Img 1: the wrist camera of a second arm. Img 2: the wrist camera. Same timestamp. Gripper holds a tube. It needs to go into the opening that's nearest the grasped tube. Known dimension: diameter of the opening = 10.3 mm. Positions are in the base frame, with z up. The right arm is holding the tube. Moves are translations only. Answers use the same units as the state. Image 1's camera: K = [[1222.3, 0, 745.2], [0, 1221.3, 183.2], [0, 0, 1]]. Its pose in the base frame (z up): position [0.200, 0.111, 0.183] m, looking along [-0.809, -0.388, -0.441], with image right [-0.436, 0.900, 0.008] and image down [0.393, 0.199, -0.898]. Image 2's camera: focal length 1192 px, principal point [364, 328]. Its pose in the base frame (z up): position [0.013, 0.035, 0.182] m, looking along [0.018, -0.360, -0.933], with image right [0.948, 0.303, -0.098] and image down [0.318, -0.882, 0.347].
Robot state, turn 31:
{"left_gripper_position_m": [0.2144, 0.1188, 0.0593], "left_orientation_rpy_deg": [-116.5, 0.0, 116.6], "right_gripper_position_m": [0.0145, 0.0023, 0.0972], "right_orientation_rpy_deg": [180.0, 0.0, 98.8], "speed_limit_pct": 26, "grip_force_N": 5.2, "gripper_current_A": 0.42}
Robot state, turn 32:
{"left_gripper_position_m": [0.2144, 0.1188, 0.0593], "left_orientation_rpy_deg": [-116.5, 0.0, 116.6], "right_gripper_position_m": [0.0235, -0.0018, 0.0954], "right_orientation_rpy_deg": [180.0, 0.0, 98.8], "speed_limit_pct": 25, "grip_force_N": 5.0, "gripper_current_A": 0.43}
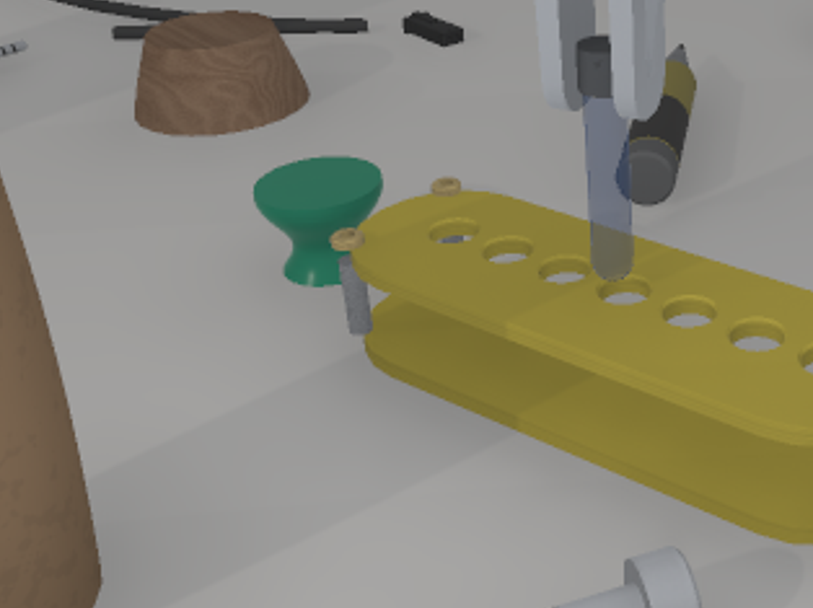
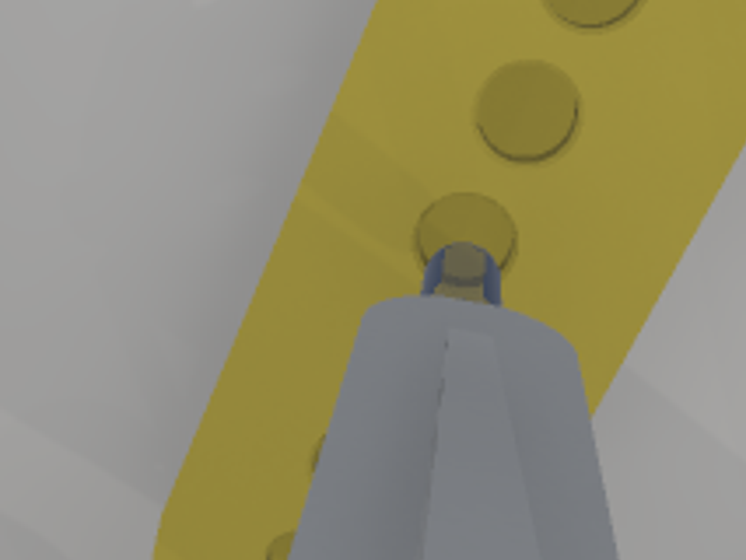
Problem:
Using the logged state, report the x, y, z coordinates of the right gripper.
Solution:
[0.0235, -0.0018, 0.0954]
